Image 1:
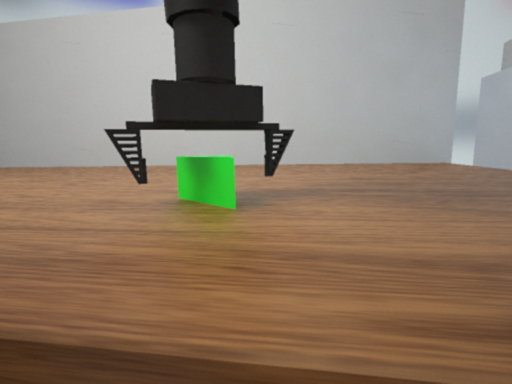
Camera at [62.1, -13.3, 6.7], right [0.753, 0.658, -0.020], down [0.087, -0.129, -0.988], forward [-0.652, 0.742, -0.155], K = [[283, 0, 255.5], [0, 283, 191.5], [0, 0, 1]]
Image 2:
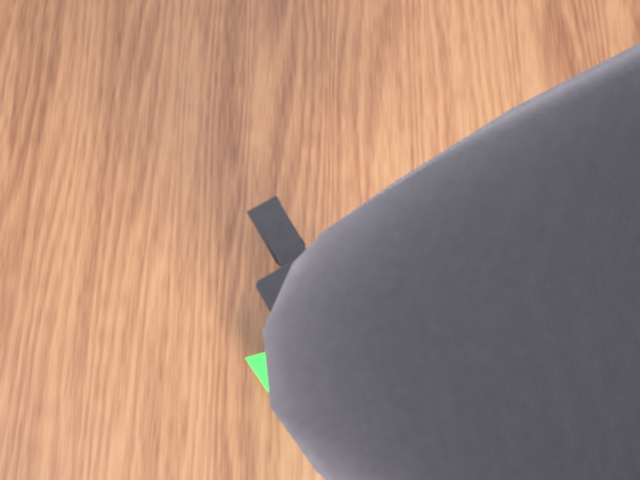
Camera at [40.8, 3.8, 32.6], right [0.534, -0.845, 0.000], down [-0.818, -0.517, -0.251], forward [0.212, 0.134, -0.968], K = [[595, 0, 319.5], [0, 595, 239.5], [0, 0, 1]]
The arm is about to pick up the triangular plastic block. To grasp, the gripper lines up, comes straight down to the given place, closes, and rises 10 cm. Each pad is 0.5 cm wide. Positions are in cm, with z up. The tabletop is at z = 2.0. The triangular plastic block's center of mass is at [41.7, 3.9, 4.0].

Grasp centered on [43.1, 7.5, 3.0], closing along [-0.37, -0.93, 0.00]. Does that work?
No
